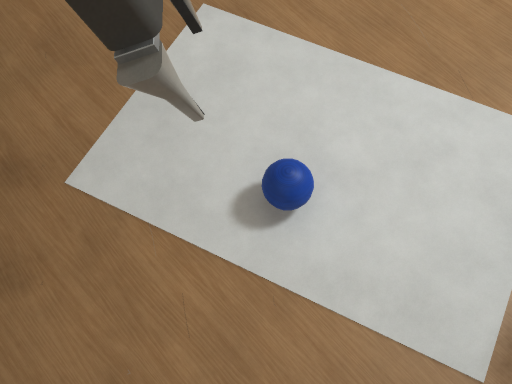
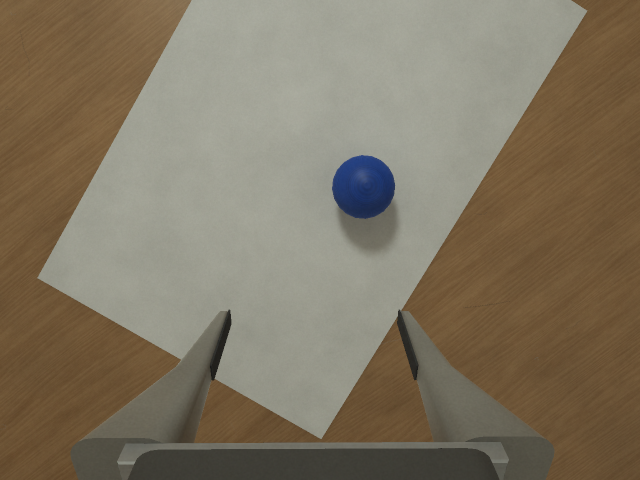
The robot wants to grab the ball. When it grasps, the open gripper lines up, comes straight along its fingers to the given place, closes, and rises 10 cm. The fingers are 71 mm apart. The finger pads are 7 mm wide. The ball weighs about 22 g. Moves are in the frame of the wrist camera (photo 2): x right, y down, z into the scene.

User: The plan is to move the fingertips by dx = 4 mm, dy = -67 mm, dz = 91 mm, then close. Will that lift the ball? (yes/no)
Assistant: no

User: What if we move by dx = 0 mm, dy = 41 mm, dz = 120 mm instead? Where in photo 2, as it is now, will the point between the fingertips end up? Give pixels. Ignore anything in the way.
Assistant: (316, 342)

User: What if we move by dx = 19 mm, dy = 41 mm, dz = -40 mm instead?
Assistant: (370, 465)

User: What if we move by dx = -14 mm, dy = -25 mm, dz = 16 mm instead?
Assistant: (284, 256)

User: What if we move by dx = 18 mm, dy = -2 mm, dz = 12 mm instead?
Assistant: (355, 307)
